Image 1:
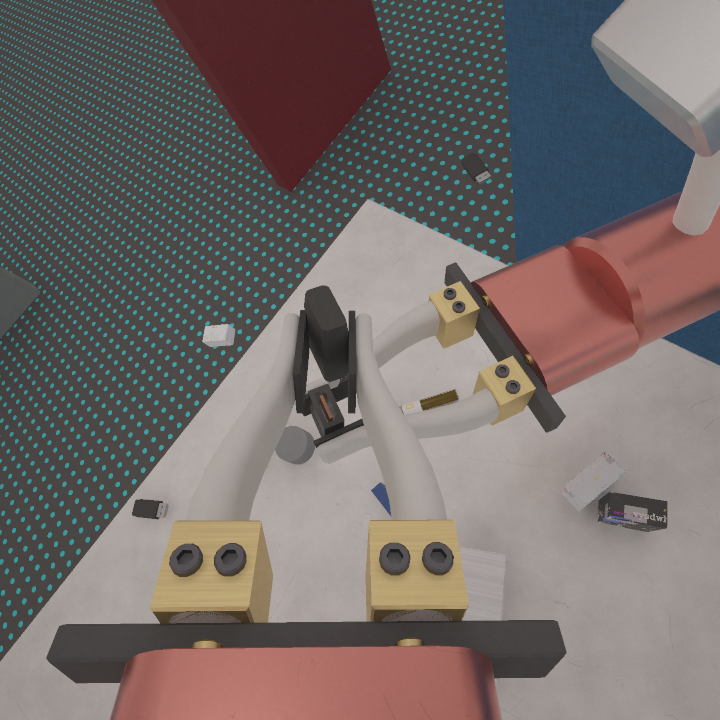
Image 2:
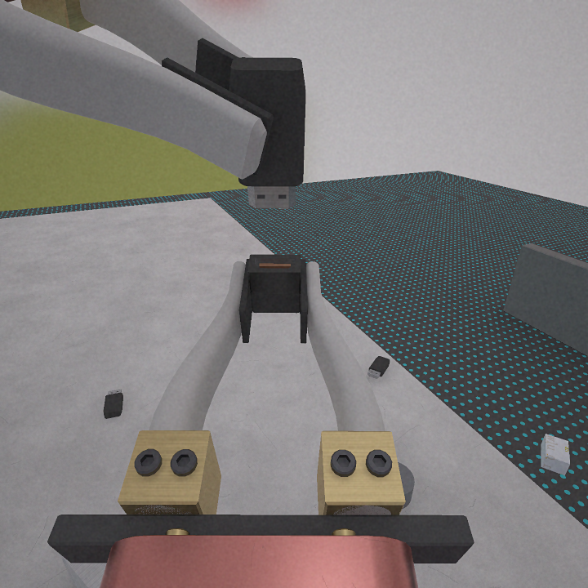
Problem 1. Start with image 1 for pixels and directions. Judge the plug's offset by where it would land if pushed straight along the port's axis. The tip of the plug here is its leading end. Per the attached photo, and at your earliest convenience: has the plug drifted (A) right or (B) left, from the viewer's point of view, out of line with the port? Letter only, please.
A
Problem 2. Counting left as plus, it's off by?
-2 mm
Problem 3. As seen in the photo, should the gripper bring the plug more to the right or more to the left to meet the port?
It should bring it more to the left.
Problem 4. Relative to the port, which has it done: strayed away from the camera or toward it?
away
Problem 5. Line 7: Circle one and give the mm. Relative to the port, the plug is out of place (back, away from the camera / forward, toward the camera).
Back, away from the camera, 1 mm
